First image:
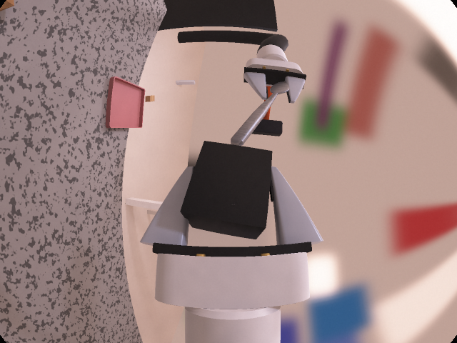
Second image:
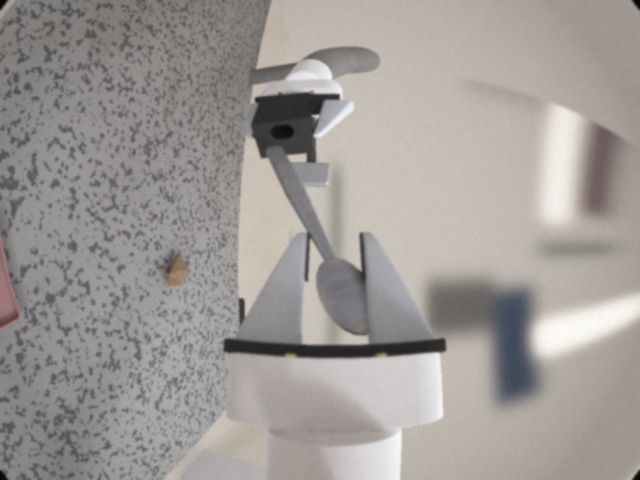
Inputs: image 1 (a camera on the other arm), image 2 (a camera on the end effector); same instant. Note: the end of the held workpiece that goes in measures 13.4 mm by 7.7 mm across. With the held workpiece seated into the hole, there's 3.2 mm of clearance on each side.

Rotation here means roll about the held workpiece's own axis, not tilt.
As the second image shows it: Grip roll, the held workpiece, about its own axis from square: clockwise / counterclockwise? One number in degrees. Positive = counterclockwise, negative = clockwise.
-16
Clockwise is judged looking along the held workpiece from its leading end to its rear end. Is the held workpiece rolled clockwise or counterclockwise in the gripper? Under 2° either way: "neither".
Counterclockwise
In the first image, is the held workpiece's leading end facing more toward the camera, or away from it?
Toward
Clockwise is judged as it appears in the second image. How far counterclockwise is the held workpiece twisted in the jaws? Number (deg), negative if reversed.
-16
